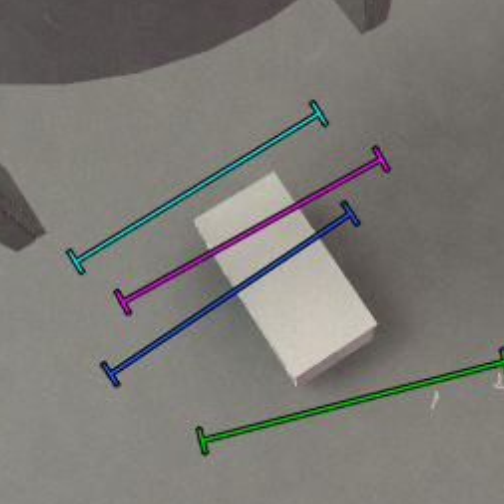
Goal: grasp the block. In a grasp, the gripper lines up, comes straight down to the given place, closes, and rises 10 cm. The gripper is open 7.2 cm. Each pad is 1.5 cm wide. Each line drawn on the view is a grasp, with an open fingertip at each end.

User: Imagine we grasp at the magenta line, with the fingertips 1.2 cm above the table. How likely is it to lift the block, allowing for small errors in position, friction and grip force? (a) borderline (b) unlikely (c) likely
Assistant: c
